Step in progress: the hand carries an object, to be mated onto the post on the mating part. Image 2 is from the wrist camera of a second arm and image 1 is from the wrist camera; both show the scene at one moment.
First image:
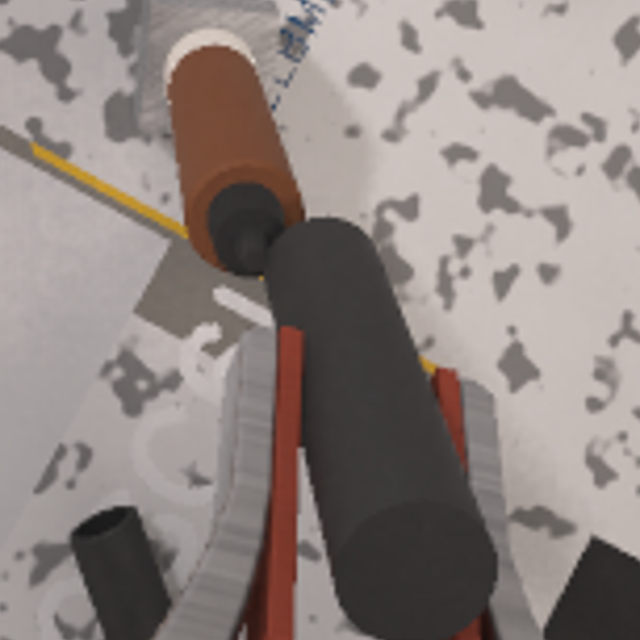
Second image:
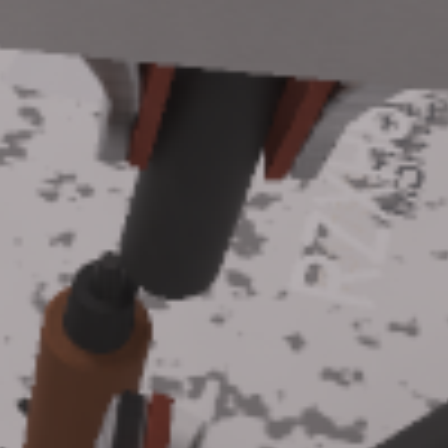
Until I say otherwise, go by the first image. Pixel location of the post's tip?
(255, 260)
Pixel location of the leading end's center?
(322, 269)
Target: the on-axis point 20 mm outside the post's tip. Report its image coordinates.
(275, 345)
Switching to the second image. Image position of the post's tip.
(110, 260)
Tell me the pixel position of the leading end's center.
(169, 256)
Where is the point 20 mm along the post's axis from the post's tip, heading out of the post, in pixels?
(133, 141)
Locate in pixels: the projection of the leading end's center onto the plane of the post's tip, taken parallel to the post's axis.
(169, 259)
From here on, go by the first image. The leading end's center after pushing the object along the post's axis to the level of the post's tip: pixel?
(321, 267)
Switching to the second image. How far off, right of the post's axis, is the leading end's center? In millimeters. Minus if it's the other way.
6.5
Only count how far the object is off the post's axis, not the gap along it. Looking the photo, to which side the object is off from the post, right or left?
Right
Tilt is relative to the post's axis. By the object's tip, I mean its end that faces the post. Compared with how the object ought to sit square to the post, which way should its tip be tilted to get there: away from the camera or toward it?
Toward it
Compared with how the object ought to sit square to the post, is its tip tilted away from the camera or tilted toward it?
Away from the camera
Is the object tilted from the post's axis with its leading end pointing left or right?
left
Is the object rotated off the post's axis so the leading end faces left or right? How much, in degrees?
left, 2°
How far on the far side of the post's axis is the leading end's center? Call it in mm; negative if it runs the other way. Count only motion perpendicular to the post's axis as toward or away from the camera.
1.9
